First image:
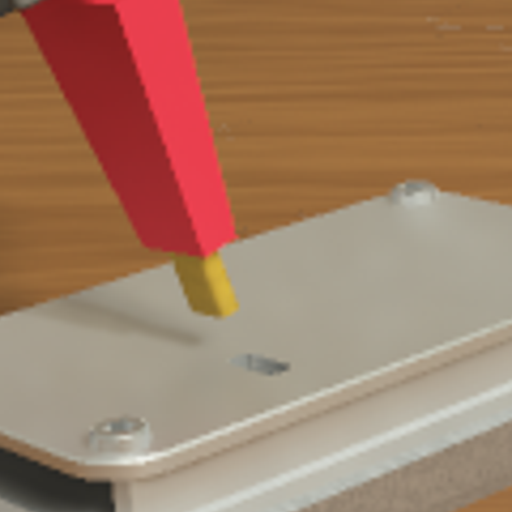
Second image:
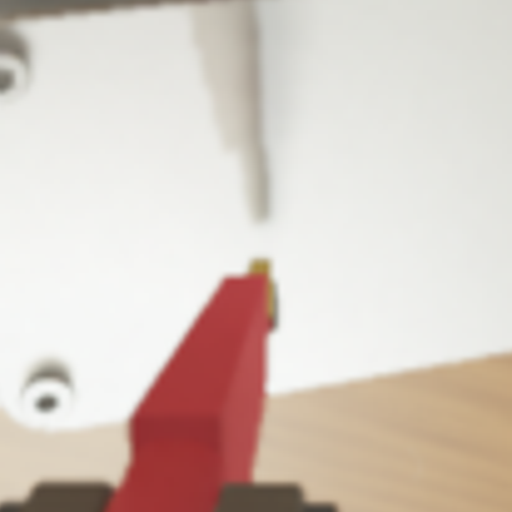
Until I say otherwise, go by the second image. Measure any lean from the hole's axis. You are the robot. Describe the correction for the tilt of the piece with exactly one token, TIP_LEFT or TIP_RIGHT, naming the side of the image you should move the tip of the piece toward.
TIP_LEFT
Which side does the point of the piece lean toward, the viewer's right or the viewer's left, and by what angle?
The viewer's right, 14°
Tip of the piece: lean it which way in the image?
Left
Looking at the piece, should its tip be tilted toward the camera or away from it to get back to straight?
toward
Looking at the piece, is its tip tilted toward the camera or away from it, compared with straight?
away
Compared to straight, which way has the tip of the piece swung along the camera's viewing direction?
Away from the camera
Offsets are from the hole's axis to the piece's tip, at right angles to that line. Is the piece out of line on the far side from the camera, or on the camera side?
On the camera side, 6.5 mm.
